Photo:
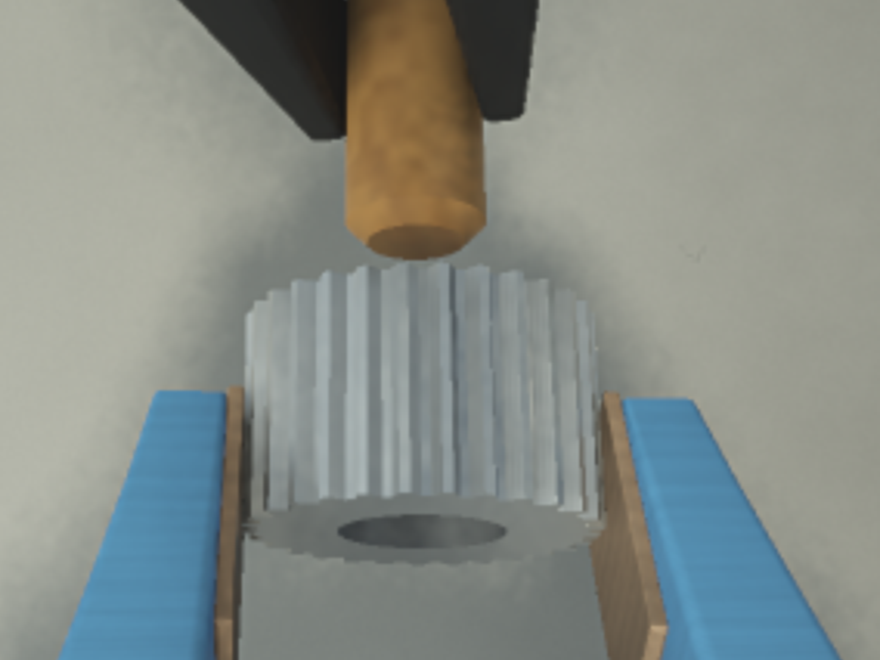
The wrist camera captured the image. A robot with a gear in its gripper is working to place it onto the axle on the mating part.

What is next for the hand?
It's lined up and straight, so guide it straight on.
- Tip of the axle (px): (416, 242)
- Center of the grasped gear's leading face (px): (418, 322)
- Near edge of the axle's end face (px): (415, 224)
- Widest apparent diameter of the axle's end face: 98 px
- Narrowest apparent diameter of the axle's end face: 35 px
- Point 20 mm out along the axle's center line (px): (419, 482)
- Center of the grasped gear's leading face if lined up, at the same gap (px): (417, 322)
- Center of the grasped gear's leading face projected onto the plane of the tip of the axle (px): (417, 243)
